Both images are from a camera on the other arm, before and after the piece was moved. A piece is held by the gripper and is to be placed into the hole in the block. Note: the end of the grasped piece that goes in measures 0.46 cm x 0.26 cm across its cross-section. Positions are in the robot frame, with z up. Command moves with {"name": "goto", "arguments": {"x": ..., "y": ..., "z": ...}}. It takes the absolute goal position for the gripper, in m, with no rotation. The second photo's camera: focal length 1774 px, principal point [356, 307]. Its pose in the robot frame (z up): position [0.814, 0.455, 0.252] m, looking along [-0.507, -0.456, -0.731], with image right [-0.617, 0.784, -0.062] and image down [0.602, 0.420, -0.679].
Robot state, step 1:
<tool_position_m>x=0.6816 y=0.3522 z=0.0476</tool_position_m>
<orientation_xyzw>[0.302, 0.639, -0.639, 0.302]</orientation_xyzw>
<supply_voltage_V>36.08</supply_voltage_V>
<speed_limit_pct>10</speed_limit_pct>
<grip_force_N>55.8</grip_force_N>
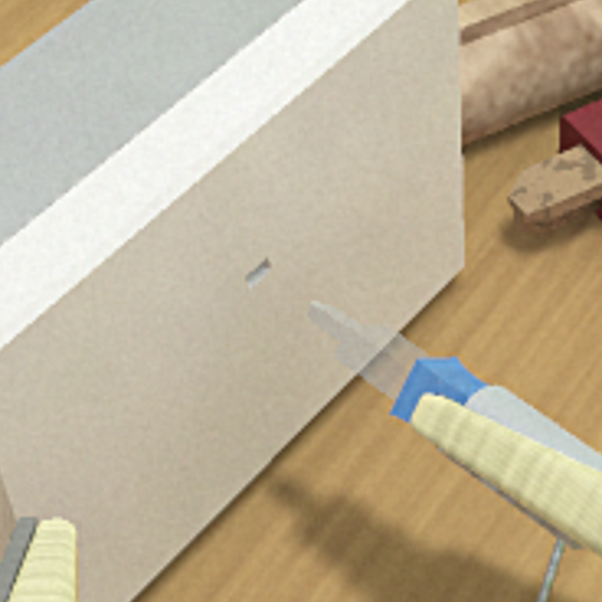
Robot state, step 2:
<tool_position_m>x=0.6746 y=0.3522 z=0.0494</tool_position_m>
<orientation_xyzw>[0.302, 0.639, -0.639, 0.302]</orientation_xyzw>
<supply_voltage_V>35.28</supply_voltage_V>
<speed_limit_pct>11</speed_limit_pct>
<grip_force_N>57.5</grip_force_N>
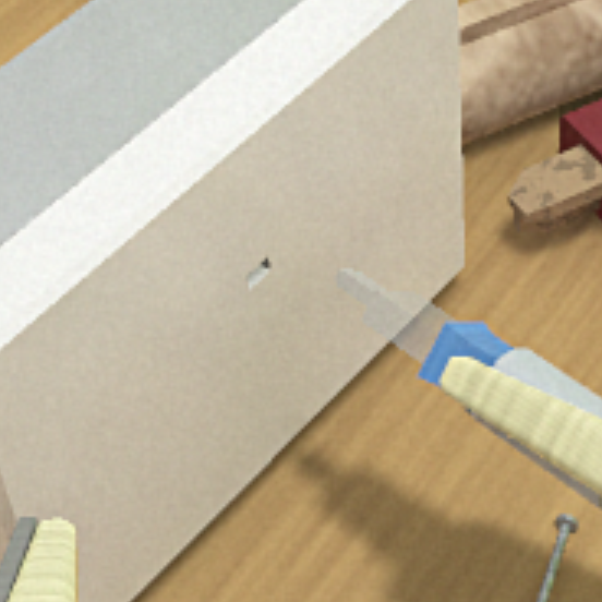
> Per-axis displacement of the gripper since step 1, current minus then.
x=-0.0070 y=0.0000 z=0.0018
